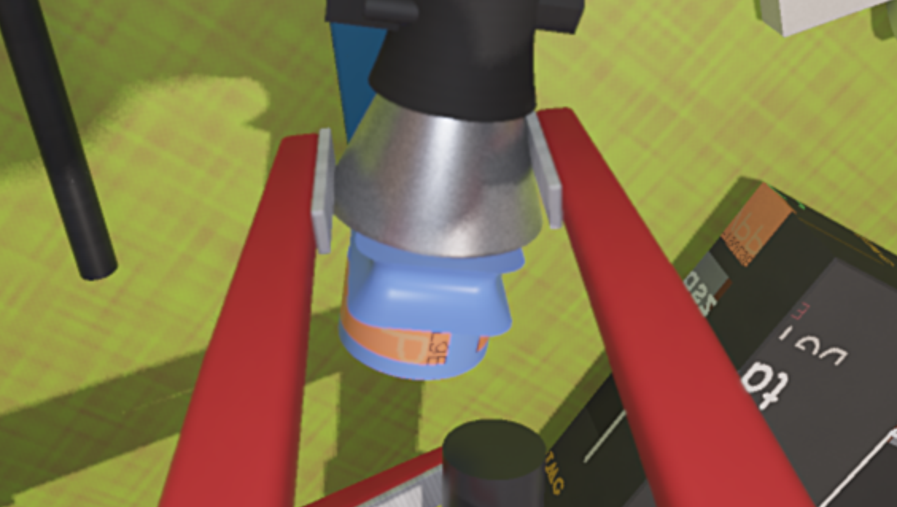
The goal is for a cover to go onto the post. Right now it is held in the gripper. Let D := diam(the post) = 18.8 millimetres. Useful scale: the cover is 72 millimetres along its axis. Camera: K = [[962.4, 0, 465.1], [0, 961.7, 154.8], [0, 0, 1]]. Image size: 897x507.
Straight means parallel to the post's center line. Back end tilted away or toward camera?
toward

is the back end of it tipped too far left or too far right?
right

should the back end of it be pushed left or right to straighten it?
left

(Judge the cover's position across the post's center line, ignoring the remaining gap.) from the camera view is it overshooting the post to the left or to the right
to the left
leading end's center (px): [413, 334]
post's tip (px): [494, 447]
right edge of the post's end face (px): [546, 448]
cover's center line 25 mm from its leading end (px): [434, 206]
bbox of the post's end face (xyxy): [442, 418, 546, 480]
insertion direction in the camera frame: [-0.02, 0.95, 0.30]
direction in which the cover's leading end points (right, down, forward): [-0.16, 0.91, 0.39]

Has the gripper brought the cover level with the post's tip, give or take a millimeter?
no
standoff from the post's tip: 22 mm
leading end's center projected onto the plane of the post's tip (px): [412, 445]
